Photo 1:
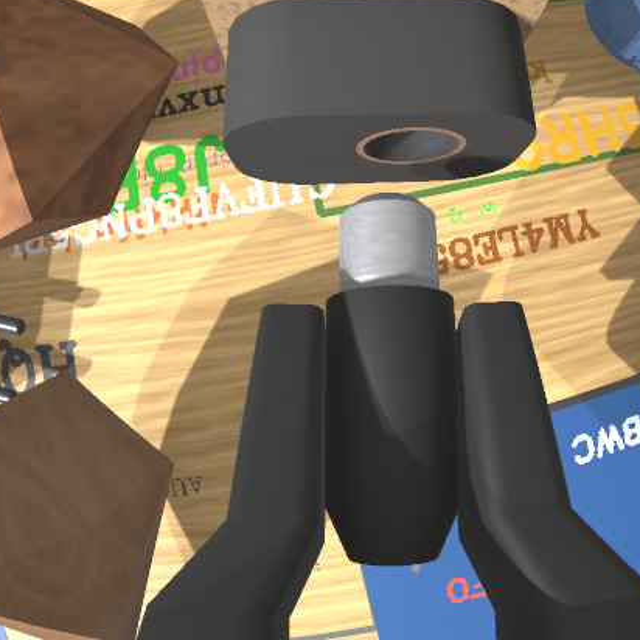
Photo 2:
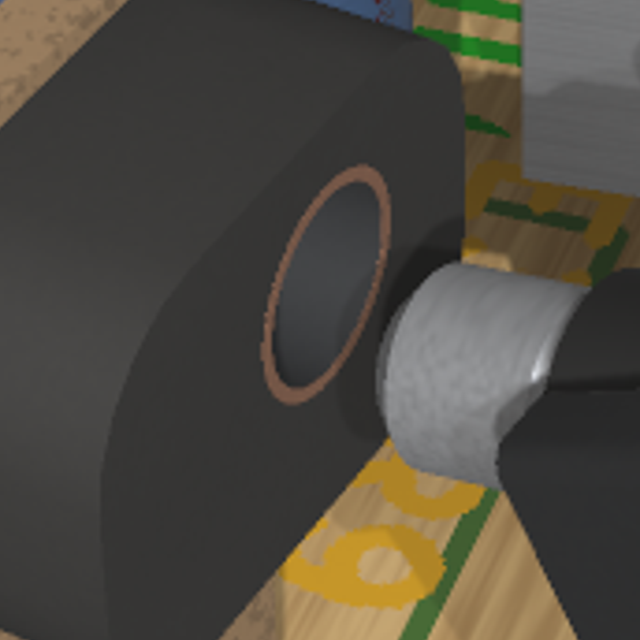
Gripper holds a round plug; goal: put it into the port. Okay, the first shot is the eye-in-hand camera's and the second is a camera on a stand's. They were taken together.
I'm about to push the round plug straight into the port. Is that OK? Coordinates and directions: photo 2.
Not yet. Tilt the round plug's back end 7° down in the image and 9° farther from the camera, pivoting on its tip. Shift the round plug 2.6 mm up in the image and 3.1 mm farther from the camera. Then guide it straight in.
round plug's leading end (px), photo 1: (387, 206)
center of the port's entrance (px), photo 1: (411, 147)
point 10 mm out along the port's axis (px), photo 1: (415, 214)
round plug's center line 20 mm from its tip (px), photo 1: (390, 347)
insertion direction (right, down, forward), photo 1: [-0.03, -0.96, 0.27]
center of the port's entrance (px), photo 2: (327, 285)
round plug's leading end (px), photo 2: (417, 361)
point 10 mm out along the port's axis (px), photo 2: (464, 334)
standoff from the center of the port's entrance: 8.9 mm
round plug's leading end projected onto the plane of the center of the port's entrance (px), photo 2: (295, 317)
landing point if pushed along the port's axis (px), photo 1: (384, 147)

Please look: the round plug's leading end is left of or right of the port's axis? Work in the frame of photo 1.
left
